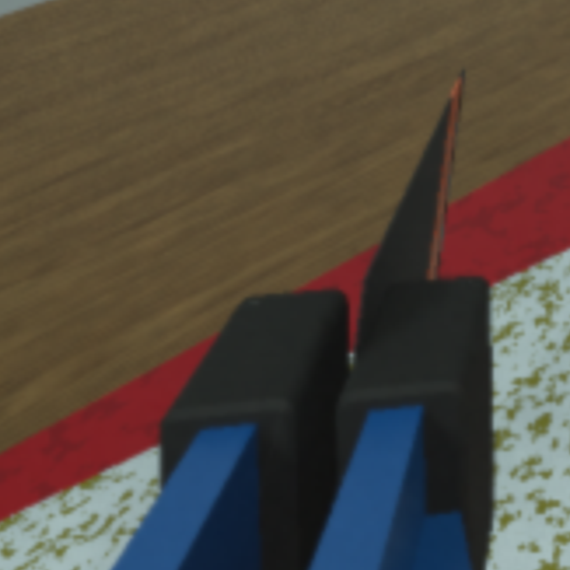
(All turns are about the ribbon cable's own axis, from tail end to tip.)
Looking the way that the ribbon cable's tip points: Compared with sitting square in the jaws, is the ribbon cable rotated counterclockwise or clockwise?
clockwise
